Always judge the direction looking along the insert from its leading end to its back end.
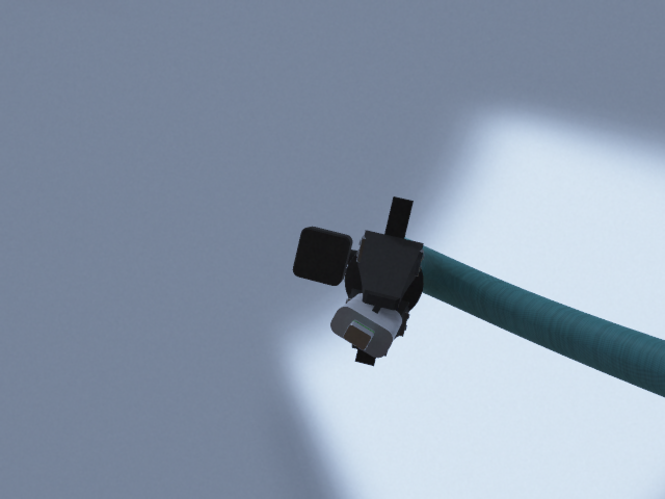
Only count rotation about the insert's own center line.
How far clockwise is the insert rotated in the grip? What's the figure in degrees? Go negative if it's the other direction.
16
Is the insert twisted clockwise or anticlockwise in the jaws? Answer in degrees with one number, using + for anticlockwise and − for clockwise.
-16
